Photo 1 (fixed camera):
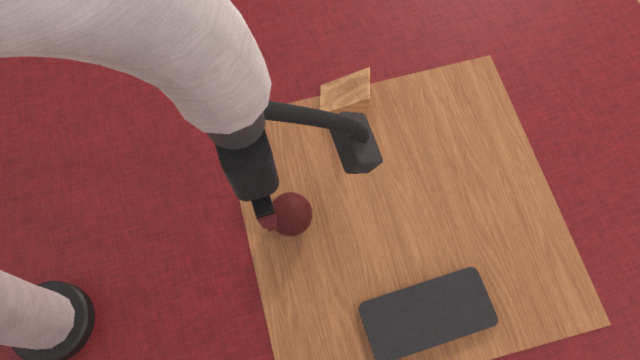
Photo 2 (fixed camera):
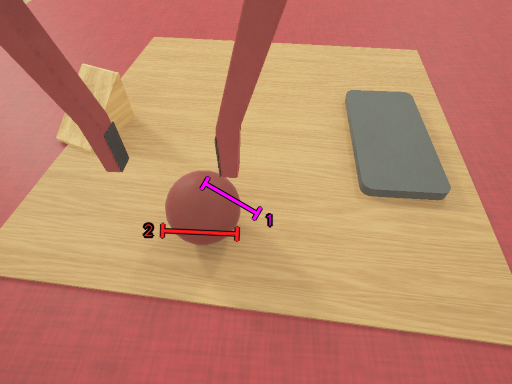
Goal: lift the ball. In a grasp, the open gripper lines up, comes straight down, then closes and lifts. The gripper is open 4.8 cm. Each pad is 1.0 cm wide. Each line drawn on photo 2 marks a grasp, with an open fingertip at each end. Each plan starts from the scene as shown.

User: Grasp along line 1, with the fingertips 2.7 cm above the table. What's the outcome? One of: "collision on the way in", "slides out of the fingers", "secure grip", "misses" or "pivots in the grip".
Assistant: collision on the way in

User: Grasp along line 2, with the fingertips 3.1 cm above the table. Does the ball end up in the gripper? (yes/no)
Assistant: no
